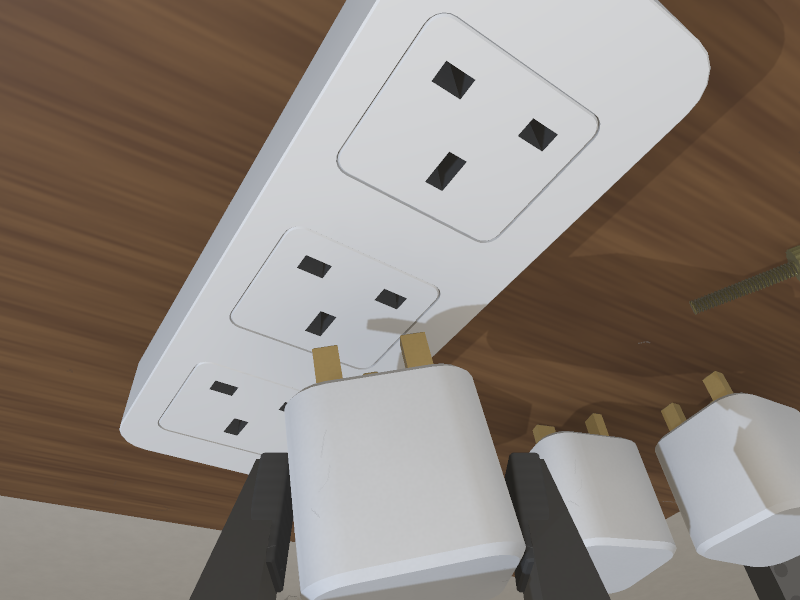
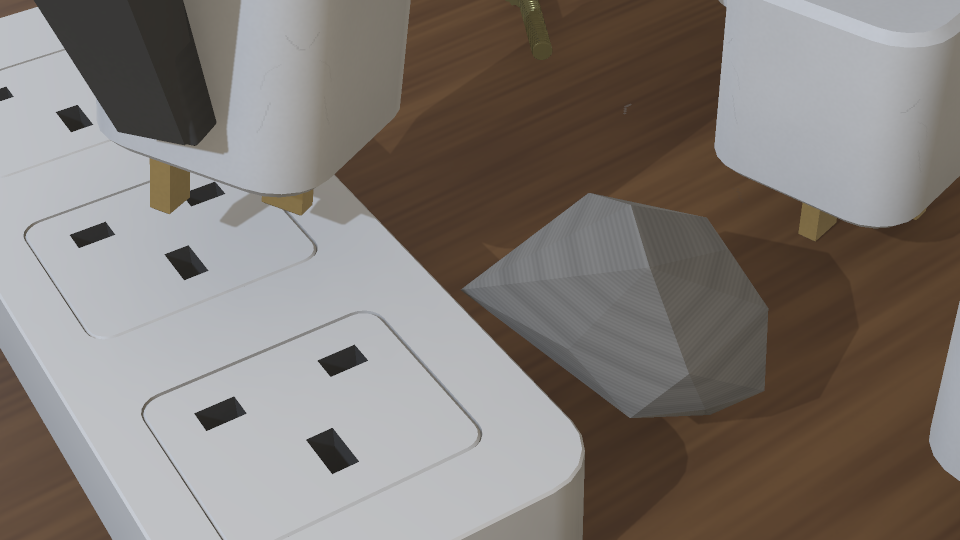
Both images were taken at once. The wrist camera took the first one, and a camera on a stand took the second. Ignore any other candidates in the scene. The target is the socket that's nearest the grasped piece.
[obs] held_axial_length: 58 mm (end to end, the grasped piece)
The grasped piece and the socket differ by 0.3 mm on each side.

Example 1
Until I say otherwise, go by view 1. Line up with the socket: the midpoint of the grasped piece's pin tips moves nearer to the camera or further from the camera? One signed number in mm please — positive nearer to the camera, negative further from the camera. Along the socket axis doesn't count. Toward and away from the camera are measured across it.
12.9

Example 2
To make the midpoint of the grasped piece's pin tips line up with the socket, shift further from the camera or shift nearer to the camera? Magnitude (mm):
12.9 mm nearer

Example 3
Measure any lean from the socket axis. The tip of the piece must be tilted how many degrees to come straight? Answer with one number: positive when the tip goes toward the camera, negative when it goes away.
-6°

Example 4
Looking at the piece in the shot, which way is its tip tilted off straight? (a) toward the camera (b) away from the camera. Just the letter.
a

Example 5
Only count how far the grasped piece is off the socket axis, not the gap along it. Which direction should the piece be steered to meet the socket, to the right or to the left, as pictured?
It should be steered to the left.

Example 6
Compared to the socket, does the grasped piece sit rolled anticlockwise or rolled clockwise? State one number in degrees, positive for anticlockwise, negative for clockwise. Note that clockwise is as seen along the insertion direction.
34

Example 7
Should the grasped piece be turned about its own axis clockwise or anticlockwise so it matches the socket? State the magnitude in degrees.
34° clockwise

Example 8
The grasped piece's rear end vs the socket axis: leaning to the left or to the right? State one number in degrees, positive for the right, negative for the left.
7

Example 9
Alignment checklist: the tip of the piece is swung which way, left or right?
left

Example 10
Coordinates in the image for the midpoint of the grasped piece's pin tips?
(369, 364)

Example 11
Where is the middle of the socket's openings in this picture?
(334, 306)

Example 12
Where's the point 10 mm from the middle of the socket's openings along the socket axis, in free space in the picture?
(334, 335)

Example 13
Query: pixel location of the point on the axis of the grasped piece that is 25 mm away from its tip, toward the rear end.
(386, 451)

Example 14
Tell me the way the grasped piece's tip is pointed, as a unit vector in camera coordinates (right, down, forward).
[-0.19, -0.76, 0.62]

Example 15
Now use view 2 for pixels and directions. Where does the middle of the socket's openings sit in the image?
(169, 240)

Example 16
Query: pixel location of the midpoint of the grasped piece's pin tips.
(250, 192)

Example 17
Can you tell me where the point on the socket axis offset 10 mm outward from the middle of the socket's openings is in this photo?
(160, 196)

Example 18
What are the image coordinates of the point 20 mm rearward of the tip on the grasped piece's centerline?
(253, 94)

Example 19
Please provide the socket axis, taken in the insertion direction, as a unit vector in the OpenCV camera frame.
[0.02, 0.77, 0.64]

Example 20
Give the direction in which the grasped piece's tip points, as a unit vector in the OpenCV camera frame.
[-0.12, 0.81, 0.58]

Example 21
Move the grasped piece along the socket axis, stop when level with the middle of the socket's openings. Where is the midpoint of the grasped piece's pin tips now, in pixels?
(255, 231)

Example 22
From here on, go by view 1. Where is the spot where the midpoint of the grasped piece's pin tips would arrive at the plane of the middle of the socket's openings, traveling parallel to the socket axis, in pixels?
(368, 338)
